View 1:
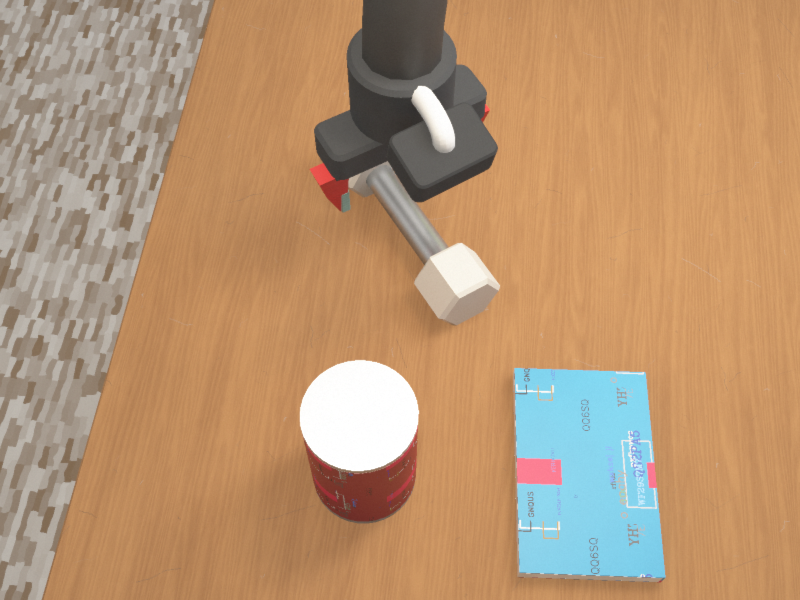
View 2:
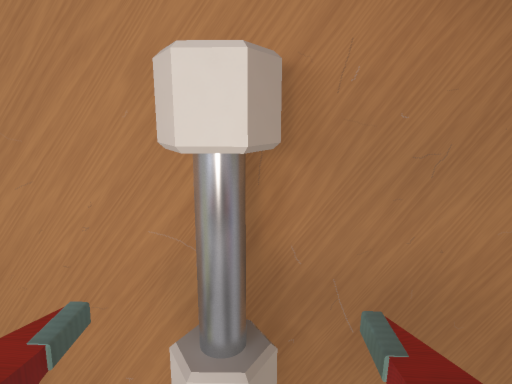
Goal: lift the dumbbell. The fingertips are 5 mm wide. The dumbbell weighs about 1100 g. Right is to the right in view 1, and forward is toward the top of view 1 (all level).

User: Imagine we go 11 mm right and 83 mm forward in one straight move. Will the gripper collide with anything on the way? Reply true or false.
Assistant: false
